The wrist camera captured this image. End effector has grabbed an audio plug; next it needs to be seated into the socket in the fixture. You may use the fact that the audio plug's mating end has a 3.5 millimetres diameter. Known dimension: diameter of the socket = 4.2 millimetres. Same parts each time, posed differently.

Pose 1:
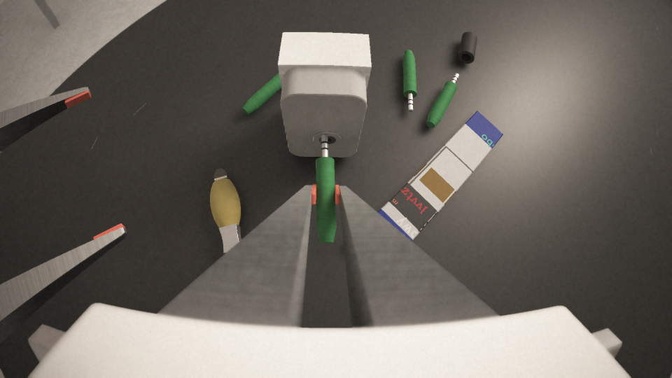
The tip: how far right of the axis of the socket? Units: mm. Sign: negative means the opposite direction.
-1.7
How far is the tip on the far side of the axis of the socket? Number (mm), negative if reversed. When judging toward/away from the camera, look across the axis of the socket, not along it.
-5.6
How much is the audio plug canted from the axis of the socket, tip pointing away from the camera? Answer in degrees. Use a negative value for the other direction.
-3
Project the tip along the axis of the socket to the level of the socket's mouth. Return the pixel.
(324, 134)
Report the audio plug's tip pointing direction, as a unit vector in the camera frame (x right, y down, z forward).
[-0.03, -0.96, 0.29]

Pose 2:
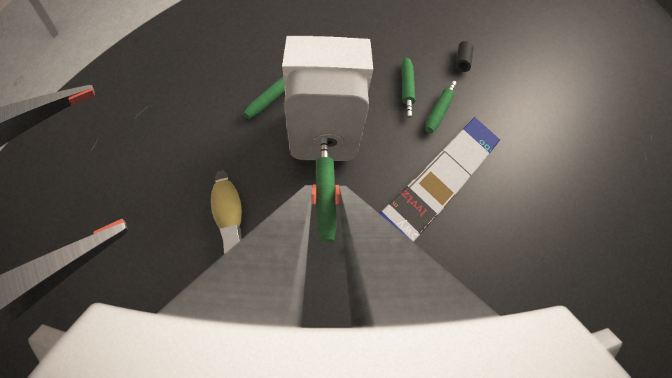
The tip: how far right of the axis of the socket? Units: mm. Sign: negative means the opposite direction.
-2.8
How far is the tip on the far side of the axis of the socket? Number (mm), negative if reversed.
-4.8
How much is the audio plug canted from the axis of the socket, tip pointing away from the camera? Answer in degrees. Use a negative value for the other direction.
1
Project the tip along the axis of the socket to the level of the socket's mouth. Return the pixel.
(323, 137)
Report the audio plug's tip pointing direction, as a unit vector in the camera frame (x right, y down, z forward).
[-0.05, -0.91, 0.40]

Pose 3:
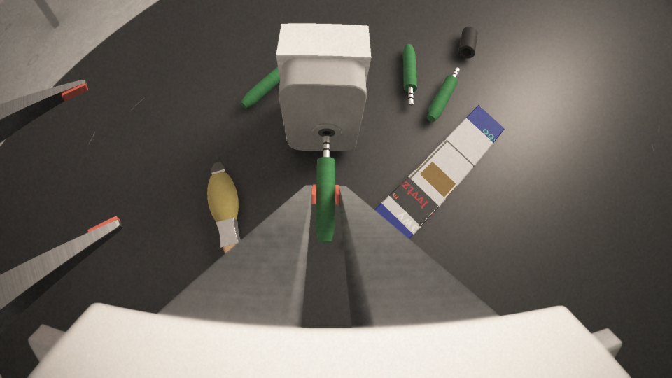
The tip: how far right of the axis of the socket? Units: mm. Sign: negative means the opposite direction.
0.0
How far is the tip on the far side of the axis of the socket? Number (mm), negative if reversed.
0.0
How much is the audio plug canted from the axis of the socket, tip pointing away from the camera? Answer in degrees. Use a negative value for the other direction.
0
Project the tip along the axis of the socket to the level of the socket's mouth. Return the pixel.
(326, 132)
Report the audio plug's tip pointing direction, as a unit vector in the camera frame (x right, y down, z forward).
[0.00, -0.94, 0.34]

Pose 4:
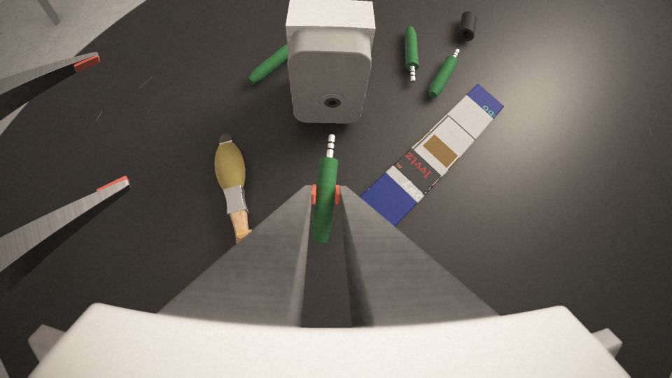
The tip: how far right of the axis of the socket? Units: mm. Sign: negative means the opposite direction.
-0.1
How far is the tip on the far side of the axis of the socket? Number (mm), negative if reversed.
1.0
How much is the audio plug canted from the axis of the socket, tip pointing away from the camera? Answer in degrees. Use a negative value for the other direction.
-3
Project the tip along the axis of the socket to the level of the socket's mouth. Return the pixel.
(332, 103)
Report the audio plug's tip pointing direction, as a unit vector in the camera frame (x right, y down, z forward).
[0.10, -0.95, 0.29]

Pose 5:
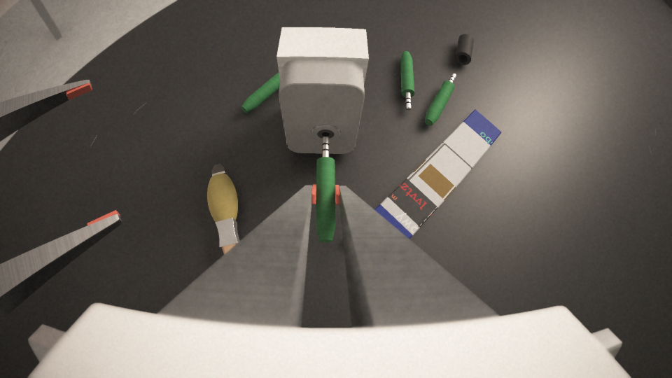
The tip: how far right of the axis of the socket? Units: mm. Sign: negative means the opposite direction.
0.0
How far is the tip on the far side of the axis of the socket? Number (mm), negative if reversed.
-1.1
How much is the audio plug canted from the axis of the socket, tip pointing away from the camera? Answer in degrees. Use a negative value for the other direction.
0
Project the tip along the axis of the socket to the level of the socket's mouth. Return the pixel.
(325, 133)
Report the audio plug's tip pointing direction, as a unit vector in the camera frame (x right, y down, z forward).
[-0.01, -0.92, 0.39]

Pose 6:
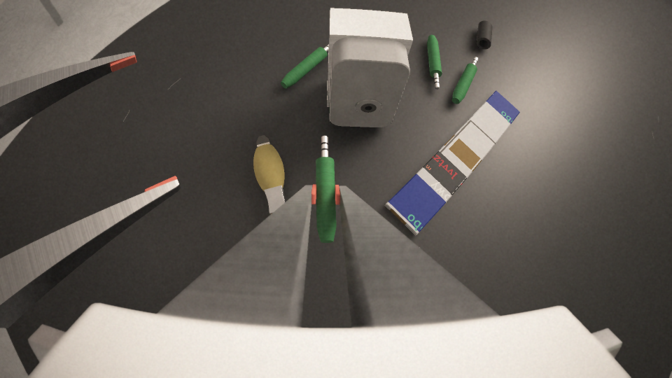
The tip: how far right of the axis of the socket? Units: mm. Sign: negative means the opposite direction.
-24.3
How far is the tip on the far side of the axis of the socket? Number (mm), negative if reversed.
-7.4
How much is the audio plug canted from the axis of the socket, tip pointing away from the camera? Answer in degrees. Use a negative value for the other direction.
1
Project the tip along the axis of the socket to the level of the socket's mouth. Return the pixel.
(325, 101)
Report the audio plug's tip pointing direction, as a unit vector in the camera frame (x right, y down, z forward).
[-0.03, -0.93, 0.36]

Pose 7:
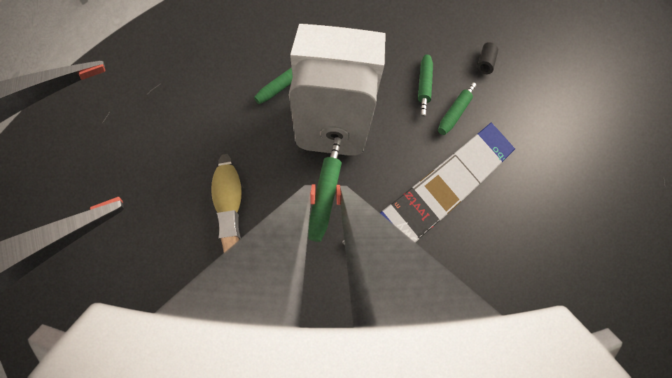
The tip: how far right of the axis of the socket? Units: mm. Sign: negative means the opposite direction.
2.0
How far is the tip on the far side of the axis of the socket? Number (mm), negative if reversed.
-0.1
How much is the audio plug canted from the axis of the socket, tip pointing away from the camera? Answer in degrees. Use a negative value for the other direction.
2
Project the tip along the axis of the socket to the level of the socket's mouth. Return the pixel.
(338, 136)
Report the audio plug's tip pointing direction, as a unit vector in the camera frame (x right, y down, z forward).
[0.20, -0.90, 0.38]

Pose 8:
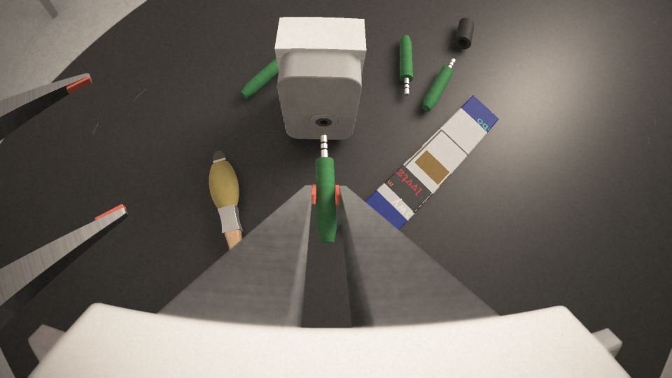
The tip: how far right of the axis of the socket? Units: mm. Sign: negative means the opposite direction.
0.1
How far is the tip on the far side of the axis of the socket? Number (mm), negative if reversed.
-4.0
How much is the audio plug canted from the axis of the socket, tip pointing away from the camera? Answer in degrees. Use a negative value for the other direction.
1
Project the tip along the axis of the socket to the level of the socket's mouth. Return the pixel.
(324, 118)
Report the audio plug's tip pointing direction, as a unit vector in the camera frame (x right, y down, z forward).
[-0.05, -0.95, 0.31]
